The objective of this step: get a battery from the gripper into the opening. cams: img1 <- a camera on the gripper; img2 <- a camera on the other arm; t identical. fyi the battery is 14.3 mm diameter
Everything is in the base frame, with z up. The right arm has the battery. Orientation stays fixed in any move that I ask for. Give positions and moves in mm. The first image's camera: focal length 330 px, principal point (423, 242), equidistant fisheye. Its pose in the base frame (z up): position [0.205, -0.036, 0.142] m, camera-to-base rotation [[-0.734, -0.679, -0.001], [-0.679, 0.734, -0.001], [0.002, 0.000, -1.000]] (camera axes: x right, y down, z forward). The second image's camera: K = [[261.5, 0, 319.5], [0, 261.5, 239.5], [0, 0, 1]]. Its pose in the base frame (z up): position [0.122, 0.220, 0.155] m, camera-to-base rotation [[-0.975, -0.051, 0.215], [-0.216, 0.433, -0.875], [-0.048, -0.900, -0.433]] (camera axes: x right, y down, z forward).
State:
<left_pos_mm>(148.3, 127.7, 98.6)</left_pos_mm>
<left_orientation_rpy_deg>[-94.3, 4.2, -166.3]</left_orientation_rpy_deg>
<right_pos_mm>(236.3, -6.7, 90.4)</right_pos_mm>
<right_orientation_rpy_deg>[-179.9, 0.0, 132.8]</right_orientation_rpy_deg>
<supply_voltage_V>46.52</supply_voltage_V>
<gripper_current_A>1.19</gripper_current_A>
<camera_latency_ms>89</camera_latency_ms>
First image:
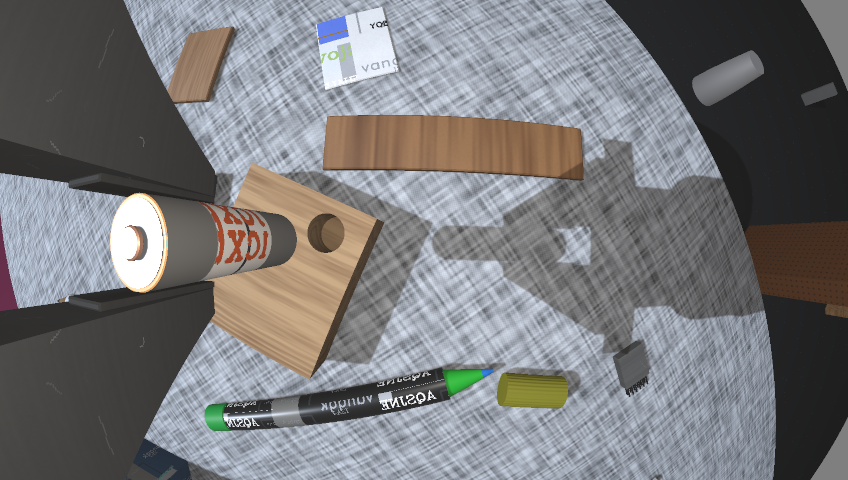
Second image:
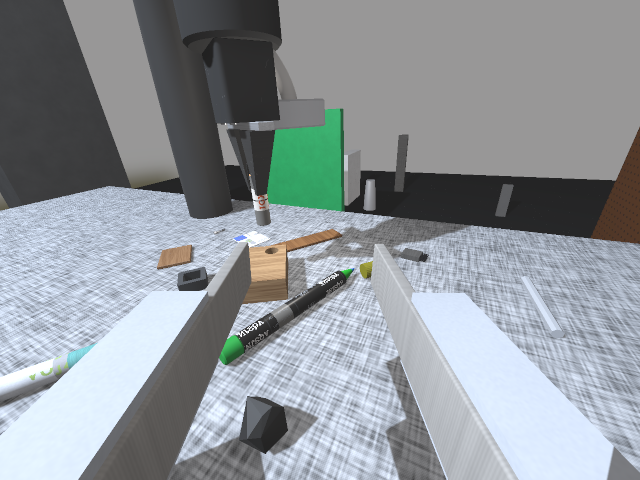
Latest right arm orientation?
[-179.9, 0.0, 132.8]
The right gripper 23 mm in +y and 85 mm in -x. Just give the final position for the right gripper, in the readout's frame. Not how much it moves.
(151.3, 16.3, 90.4)
